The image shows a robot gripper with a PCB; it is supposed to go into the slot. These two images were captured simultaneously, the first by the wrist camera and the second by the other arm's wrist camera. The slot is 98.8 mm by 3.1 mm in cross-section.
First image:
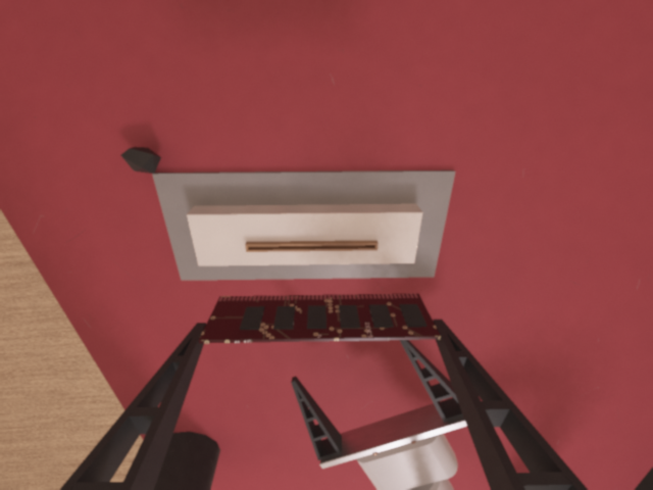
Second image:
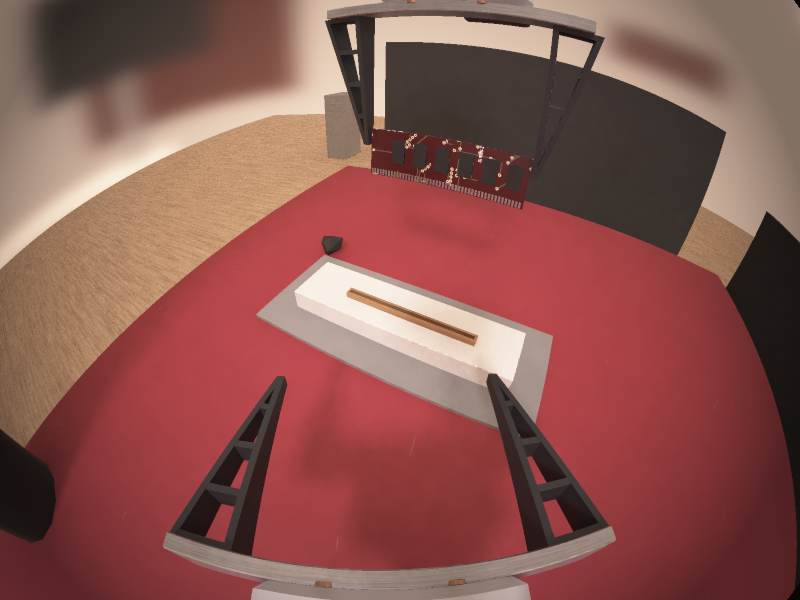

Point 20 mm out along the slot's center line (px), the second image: (410, 291)
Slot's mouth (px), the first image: (311, 247)
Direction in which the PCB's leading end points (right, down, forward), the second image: [-0.05, 0.78, 0.63]
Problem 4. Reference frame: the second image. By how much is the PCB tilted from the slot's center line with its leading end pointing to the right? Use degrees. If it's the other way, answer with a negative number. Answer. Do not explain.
-1
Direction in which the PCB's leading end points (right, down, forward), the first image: [-0.02, -0.42, 0.91]
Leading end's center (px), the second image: (442, 187)
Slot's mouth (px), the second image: (408, 313)
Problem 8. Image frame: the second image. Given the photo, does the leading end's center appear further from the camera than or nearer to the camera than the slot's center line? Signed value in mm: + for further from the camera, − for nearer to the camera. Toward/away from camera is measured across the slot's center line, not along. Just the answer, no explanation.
19.9
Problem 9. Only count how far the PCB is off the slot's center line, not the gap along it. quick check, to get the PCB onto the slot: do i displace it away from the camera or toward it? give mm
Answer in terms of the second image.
toward the camera, 19.9 mm
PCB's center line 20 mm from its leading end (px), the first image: (320, 323)
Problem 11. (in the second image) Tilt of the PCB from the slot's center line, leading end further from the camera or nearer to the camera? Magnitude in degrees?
Nearer, 3°
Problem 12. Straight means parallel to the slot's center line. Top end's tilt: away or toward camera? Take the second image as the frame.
away
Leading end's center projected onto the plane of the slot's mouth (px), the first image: (318, 220)
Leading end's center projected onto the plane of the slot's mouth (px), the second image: (428, 296)
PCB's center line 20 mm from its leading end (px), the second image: (445, 155)
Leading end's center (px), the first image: (319, 295)
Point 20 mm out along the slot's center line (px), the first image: (311, 261)
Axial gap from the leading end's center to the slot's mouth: 86.9 mm
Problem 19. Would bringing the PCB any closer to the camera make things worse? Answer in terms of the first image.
Yes
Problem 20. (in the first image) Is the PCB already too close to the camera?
Yes
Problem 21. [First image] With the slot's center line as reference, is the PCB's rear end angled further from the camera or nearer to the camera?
Nearer
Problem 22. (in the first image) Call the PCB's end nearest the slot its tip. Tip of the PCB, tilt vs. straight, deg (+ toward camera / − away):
-4°
